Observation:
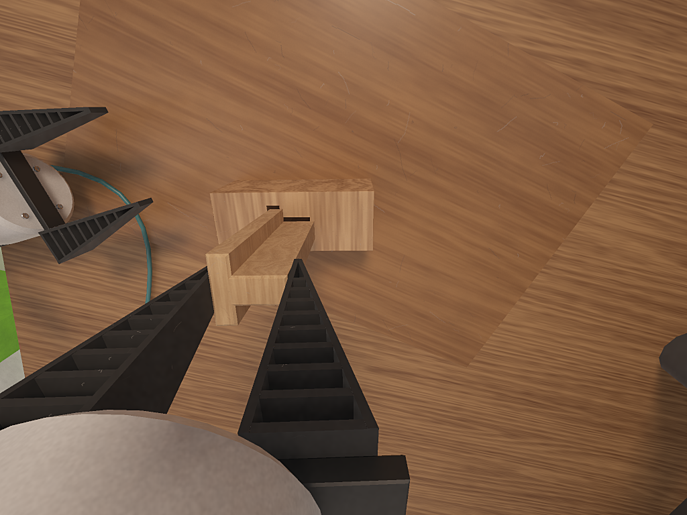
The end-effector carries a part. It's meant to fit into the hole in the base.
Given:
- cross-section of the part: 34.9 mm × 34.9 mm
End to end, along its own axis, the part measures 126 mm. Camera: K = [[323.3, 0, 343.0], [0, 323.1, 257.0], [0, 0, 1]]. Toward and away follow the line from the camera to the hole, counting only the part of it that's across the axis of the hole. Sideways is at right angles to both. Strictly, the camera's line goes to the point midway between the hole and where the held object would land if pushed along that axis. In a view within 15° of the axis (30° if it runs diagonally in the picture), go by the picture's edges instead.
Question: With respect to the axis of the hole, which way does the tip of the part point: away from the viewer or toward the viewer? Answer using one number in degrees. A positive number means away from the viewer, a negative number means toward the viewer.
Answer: 5
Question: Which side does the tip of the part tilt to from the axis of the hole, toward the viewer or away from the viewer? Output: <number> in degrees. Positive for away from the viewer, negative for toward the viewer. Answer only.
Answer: 5
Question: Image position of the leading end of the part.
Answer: [293, 230]
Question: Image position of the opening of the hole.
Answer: [289, 225]
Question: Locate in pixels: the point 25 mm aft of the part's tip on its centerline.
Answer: [288, 237]
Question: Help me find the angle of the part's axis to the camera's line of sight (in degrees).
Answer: 16
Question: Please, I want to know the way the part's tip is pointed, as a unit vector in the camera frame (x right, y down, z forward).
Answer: [0.01, -0.30, 0.95]
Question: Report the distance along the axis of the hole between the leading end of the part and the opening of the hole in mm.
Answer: 10.4 mm
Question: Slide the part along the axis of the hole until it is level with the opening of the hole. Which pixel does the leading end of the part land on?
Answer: [295, 226]
